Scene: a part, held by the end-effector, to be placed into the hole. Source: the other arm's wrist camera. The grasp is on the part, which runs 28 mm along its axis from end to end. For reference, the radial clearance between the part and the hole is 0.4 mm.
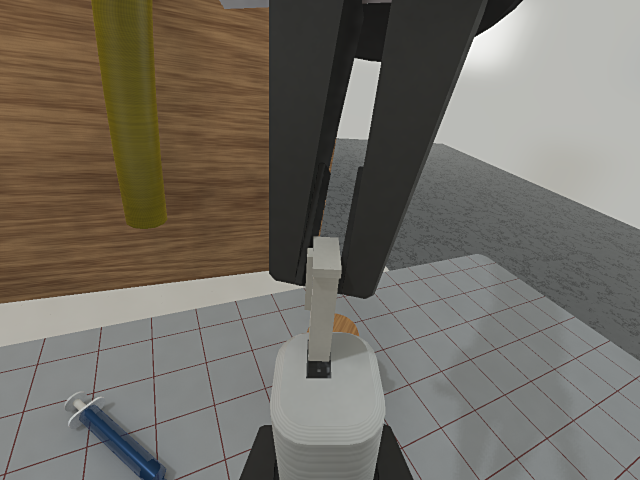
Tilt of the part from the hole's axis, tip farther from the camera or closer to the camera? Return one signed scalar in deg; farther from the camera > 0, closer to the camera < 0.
0.3
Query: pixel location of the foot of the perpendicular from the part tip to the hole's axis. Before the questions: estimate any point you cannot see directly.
(318,356)
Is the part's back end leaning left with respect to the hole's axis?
no
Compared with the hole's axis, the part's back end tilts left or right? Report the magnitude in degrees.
3.5 degrees right
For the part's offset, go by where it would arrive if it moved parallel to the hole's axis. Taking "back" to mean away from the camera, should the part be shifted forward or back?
forward
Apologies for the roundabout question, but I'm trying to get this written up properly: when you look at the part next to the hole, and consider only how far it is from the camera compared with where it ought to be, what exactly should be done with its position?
Move it closer to the camera
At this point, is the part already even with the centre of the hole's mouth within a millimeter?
yes
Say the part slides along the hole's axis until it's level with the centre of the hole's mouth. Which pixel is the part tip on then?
(318,345)
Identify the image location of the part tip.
(318,344)
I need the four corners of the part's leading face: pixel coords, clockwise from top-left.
(309,327), (328,328), (329,362), (307,361)
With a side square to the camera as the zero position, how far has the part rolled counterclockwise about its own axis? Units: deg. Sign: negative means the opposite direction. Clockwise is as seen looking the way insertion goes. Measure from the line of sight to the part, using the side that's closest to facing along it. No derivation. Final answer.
3.8
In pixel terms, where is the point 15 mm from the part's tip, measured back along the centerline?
(322,299)
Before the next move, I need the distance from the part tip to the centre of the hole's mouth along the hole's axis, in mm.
0.3
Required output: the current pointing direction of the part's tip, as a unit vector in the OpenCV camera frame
[-0.06, 0.85, 0.52]
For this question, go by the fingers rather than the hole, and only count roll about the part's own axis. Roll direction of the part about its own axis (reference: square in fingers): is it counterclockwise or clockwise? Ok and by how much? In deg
17.7 degrees counterclockwise
